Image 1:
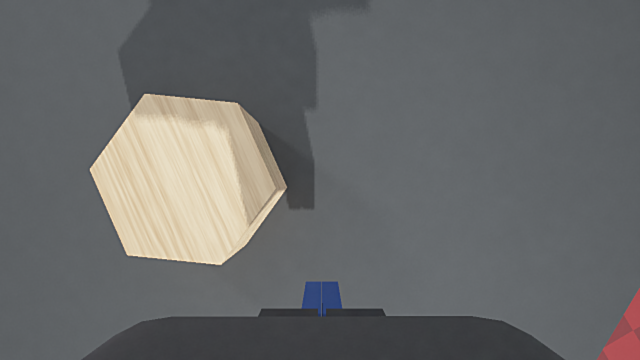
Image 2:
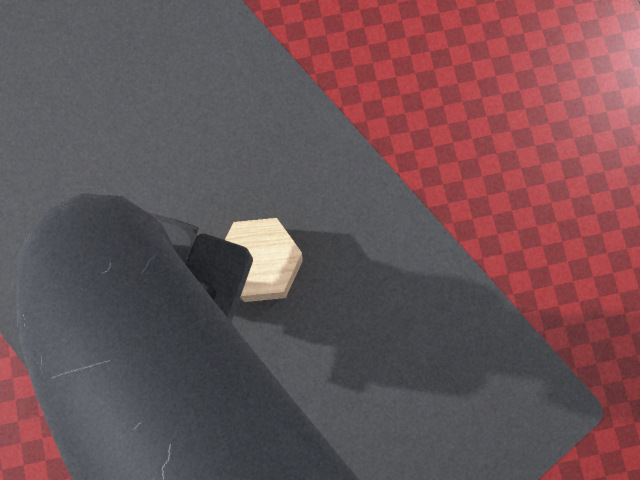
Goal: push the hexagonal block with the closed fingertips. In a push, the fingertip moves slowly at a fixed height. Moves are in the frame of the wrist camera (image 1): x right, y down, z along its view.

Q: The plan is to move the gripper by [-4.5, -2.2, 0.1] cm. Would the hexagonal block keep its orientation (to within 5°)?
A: No

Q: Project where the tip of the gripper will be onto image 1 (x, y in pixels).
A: [205, 250]

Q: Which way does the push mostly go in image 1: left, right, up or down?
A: left

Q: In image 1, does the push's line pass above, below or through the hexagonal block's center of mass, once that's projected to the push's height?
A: Below it

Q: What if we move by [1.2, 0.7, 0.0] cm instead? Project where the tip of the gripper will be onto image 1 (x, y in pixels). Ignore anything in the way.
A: [353, 326]

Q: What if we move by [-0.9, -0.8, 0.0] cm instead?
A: [298, 288]

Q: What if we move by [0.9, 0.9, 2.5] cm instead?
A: [340, 307]
